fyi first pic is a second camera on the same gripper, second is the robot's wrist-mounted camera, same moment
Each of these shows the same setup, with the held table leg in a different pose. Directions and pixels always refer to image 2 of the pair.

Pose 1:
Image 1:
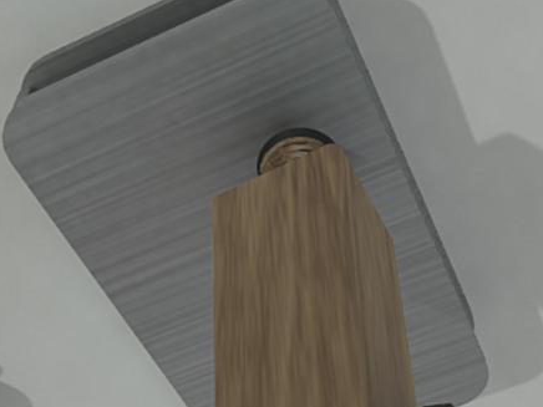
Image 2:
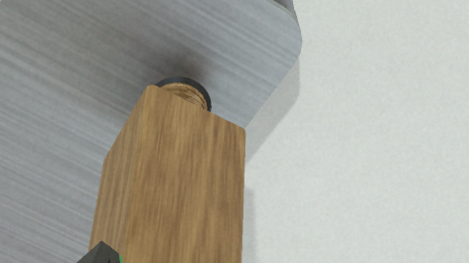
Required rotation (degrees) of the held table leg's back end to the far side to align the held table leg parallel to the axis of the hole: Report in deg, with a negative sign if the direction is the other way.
-2

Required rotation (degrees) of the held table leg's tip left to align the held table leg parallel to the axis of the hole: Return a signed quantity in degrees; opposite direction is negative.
+2

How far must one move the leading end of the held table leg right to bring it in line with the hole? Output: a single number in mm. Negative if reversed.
0

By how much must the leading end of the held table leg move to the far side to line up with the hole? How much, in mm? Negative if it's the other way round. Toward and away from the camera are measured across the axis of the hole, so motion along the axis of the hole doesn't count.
0

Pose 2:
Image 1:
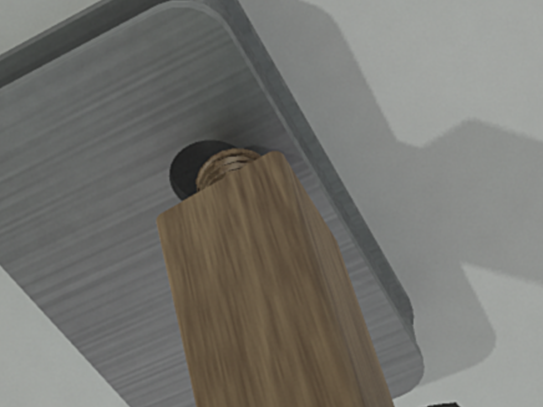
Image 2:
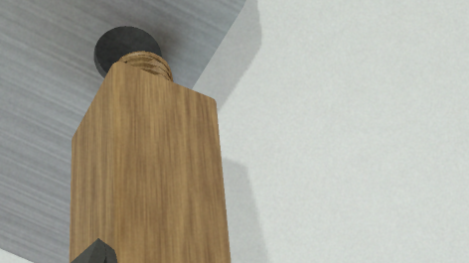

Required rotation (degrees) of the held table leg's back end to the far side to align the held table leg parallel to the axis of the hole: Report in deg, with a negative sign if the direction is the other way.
-5

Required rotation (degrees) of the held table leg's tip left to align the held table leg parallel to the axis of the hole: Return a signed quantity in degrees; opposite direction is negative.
-8

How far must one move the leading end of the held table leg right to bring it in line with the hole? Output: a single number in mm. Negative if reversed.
-4

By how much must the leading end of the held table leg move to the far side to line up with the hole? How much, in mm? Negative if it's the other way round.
-2

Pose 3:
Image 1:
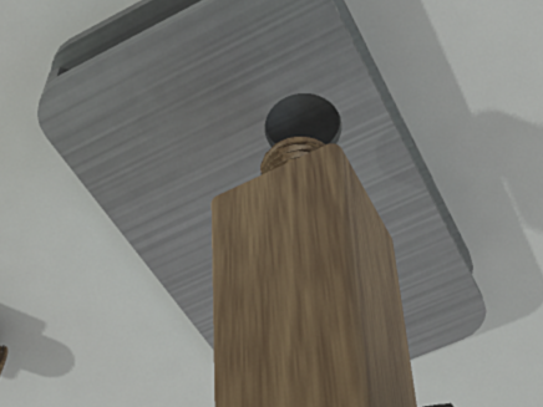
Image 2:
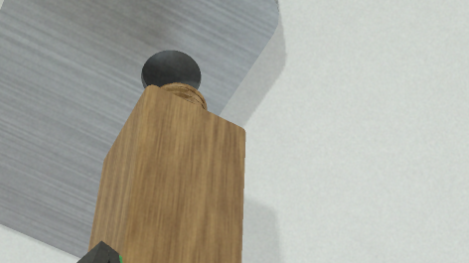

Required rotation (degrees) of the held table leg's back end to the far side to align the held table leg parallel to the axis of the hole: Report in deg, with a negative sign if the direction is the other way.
0

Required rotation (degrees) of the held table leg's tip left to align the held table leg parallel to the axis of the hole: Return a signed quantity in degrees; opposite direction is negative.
0

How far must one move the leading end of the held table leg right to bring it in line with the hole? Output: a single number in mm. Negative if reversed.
-3

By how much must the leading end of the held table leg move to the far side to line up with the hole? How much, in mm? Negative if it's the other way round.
+5

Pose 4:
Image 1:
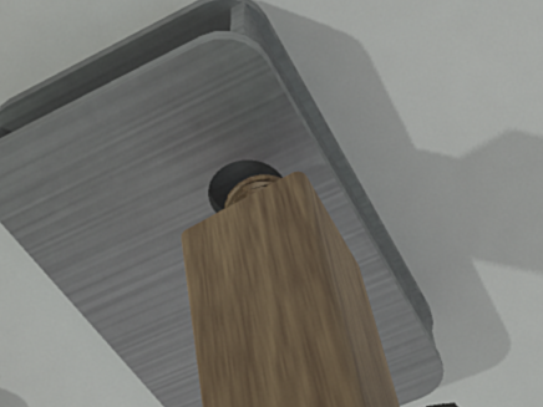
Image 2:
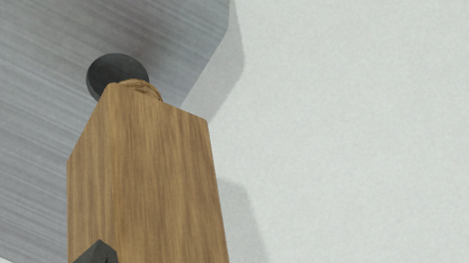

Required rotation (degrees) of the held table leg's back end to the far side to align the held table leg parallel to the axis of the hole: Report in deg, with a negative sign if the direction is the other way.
+2

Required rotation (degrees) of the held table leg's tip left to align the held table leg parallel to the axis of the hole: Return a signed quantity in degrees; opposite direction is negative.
-9

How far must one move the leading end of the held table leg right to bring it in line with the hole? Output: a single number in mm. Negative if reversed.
-5

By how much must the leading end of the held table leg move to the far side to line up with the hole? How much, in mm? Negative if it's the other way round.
+1
